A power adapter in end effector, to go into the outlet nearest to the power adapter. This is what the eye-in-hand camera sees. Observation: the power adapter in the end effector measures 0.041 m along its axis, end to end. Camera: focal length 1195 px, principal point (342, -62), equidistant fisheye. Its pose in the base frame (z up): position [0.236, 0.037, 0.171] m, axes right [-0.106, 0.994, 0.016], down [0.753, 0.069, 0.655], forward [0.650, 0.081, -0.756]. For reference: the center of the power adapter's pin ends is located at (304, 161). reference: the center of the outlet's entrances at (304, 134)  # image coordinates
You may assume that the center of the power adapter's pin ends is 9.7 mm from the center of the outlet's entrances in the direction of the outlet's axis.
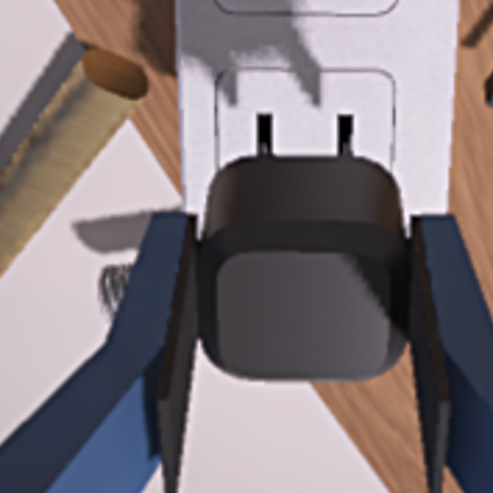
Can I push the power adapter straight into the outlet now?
Yes. It's lined up and straight, so push it straight in.

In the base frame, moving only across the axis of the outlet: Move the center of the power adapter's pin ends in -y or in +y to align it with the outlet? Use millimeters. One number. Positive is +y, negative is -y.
0

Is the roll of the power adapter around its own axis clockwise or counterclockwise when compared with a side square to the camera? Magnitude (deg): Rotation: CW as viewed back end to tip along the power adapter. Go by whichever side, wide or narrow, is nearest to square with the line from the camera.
0°

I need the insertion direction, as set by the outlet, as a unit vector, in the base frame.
[0.41, 0.03, -0.91]

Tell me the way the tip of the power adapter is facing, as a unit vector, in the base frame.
[0.41, 0.03, -0.91]

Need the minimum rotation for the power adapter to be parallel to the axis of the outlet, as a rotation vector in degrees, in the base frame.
[0, 0, 0]
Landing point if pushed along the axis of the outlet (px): (304, 132)
